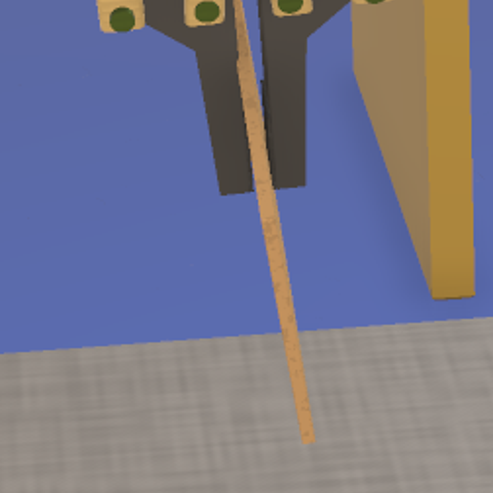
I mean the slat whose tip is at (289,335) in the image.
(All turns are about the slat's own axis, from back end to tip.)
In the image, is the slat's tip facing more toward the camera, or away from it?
Toward
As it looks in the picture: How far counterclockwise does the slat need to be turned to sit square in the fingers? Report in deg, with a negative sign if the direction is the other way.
-4
